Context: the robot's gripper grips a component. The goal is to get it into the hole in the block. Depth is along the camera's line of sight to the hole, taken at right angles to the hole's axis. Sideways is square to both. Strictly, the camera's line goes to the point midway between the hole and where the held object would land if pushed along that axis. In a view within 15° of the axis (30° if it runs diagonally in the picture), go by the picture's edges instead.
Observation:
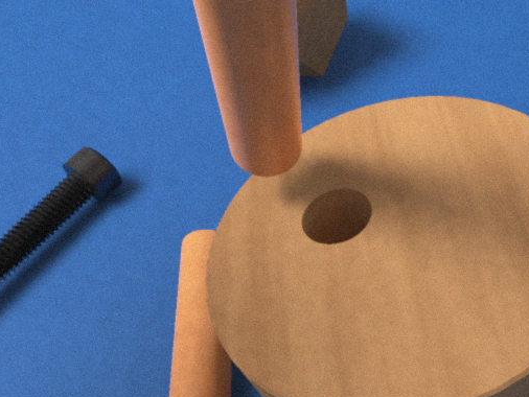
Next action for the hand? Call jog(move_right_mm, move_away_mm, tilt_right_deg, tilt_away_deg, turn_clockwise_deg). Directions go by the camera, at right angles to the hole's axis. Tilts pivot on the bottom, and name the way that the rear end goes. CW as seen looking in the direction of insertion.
jog(6.9, -15.5, -10, 23, 0)
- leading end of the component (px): (266, 144)
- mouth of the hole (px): (336, 215)
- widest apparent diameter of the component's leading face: 72 px
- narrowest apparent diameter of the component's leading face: 63 px
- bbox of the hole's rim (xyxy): [301, 188, 371, 244]
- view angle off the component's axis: 30.2°
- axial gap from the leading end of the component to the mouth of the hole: 10 mm
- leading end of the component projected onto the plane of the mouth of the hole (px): (283, 180)
